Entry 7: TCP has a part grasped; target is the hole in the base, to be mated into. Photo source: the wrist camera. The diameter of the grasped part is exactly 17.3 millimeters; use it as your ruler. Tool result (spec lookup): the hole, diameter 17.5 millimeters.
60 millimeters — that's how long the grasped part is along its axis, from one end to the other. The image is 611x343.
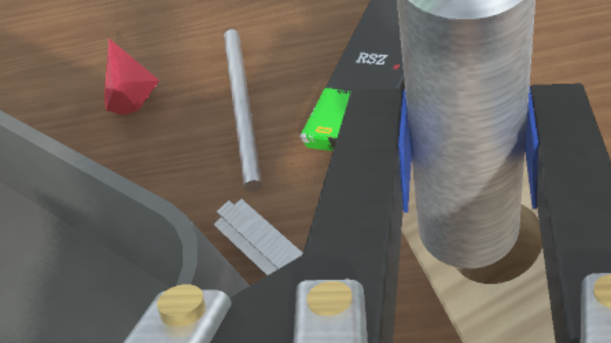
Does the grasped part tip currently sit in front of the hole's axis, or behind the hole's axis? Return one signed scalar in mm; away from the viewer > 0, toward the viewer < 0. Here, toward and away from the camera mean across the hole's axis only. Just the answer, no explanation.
-2
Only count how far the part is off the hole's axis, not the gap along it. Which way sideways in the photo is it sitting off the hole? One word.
left
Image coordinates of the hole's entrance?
(495, 240)
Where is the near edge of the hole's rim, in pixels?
(513, 279)
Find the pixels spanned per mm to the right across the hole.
5.5
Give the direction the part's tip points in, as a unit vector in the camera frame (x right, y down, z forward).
[0.03, 0.62, 0.78]
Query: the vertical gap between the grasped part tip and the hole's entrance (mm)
9
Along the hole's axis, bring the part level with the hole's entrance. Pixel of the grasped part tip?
(480, 256)
